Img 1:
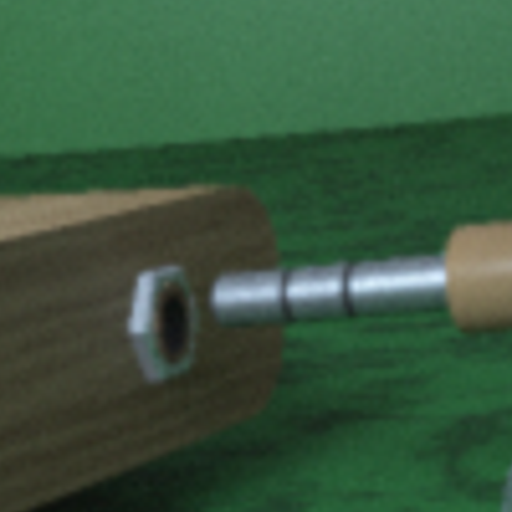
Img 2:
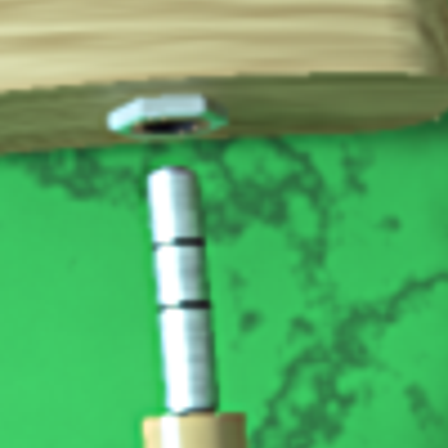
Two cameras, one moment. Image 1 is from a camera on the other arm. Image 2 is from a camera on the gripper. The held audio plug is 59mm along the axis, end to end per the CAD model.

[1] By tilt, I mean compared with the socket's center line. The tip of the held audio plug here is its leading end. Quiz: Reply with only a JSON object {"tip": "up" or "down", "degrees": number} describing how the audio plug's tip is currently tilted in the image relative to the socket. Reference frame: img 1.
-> {"tip": "down", "degrees": 2.0}

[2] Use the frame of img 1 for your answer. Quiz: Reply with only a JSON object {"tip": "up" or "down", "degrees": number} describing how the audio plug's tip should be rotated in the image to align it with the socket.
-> {"tip": "up", "degrees": 2.0}

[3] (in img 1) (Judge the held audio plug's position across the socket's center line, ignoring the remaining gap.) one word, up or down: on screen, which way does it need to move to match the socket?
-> down
